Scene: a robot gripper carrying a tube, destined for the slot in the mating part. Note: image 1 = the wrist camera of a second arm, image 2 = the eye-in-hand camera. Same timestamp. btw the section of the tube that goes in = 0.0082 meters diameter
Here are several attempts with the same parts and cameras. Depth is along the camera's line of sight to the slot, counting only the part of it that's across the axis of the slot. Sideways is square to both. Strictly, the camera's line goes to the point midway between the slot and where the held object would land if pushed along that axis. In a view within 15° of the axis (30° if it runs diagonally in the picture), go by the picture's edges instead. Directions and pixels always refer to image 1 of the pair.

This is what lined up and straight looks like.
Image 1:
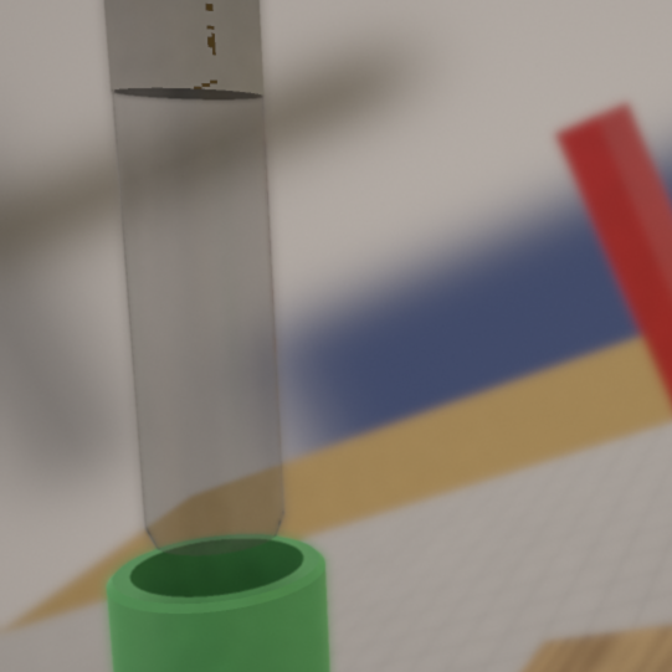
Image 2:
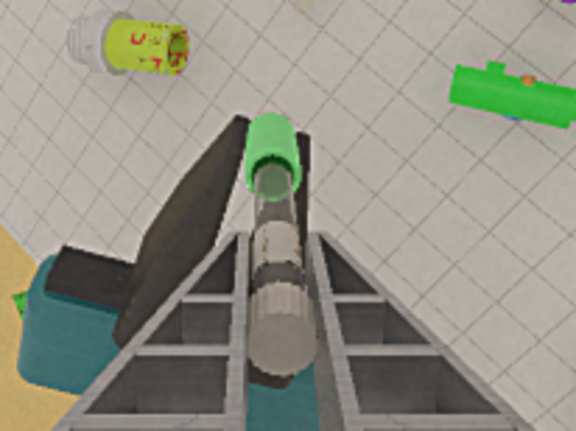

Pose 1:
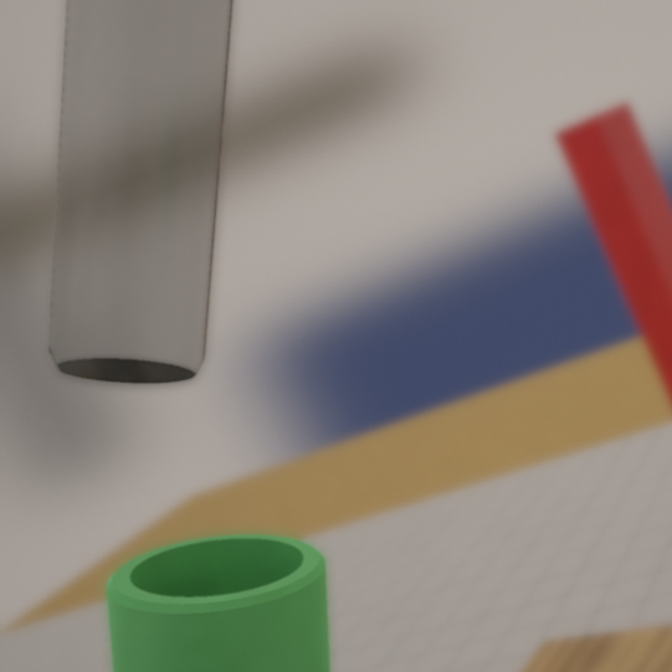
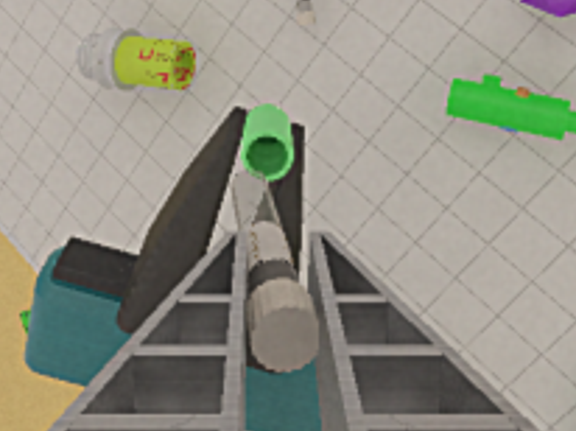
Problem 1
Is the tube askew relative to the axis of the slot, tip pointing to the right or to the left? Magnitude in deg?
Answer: 7.4 degrees left
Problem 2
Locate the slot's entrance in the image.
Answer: [219, 565]
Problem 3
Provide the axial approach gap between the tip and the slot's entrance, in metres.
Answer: 0.0128
